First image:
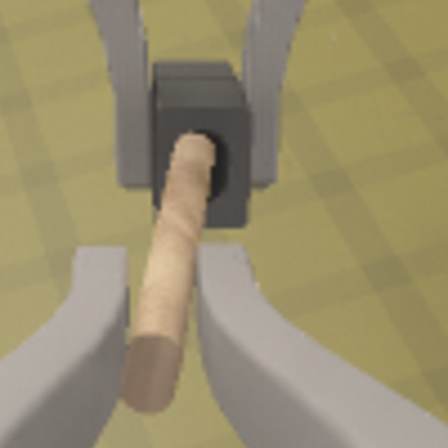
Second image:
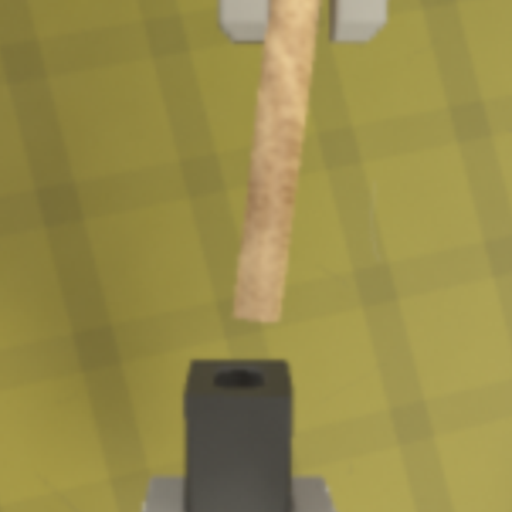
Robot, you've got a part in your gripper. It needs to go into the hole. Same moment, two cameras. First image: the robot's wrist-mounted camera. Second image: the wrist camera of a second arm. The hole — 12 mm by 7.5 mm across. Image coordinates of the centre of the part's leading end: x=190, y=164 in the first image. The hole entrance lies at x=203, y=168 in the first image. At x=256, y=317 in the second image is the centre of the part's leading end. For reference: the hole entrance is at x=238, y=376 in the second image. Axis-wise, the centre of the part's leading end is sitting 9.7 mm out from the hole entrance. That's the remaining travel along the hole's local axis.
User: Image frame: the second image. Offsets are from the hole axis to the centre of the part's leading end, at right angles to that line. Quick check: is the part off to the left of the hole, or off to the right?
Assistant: It's off to the right.

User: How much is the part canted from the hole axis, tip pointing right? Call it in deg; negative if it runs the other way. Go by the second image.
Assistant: -6

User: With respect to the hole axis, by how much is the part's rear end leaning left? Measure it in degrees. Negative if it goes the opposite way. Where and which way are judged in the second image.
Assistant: -6

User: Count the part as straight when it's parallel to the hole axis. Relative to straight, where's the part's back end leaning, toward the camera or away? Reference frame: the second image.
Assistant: It's leaning away from the camera.

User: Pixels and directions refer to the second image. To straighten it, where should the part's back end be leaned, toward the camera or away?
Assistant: It should be leaned toward the camera.

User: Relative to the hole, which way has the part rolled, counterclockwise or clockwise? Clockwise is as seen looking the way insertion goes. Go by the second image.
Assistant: Clockwise

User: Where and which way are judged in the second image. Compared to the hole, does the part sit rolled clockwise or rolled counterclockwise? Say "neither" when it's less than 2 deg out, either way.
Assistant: Clockwise

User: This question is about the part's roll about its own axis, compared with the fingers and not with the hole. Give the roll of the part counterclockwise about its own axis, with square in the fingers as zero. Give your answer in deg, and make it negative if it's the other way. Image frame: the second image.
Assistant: -11

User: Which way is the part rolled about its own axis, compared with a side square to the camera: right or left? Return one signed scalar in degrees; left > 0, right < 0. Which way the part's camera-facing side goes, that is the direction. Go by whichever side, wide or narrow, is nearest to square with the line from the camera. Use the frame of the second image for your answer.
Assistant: 9

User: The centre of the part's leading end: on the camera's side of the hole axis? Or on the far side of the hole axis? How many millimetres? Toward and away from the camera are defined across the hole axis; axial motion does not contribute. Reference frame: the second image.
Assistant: Camera's side, 3 mm

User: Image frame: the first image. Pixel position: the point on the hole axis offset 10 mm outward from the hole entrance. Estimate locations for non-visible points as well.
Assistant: x=206, y=184

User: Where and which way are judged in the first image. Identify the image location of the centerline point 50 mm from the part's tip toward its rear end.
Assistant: x=162, y=315

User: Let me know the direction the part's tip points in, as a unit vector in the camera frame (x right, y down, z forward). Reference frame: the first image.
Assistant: [0.10, -0.45, 0.89]

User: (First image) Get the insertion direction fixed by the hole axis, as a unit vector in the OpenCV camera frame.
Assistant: [-0.01, -0.33, 0.94]

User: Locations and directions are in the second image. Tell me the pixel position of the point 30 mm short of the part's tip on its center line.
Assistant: x=283, y=95

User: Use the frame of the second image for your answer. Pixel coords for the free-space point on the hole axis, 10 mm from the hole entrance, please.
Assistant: x=239, y=311

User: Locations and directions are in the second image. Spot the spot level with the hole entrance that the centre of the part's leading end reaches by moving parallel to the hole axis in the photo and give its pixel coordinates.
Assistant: x=255, y=382

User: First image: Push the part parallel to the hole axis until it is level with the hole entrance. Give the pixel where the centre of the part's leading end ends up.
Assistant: x=188, y=150

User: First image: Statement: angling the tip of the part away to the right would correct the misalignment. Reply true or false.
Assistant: false
